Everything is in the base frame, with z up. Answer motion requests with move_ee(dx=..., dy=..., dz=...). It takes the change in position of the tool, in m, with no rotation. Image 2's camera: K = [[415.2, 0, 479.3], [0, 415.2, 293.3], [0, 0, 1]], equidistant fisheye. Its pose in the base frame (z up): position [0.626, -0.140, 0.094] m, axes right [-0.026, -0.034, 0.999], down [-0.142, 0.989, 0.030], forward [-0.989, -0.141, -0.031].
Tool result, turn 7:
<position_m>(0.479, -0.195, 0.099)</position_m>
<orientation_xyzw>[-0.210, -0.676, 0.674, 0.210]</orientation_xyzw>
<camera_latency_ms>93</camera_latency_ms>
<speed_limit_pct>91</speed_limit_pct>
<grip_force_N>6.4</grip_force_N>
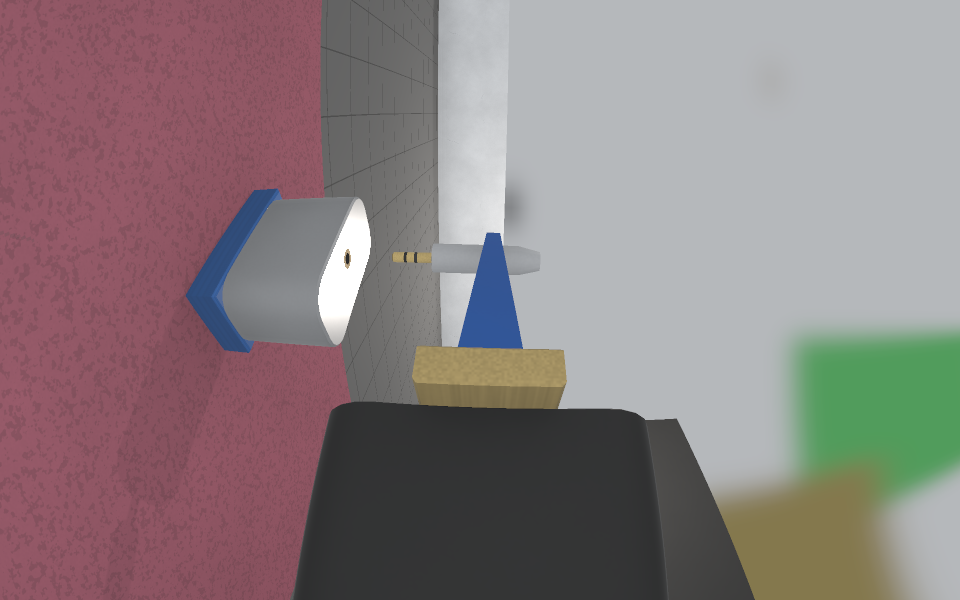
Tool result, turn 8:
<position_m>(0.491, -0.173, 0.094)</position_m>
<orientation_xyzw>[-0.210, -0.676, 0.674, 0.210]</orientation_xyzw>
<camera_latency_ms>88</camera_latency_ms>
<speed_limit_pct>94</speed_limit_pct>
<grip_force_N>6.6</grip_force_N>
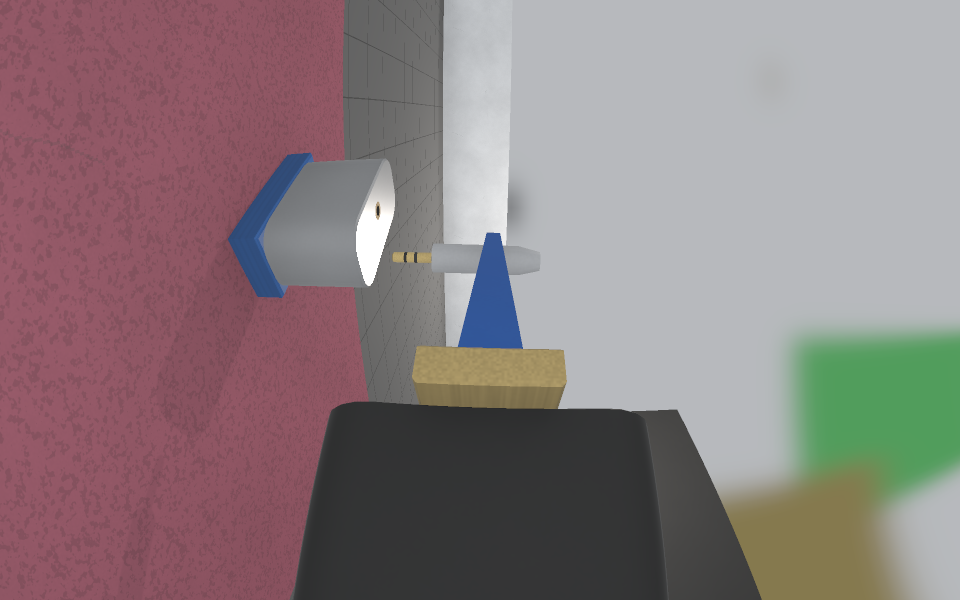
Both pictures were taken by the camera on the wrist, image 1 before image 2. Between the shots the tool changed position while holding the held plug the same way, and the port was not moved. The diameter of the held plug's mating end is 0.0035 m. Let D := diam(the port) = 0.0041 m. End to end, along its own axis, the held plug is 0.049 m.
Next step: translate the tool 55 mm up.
move_ee(dx=0.000, dy=0.000, dz=0.055)
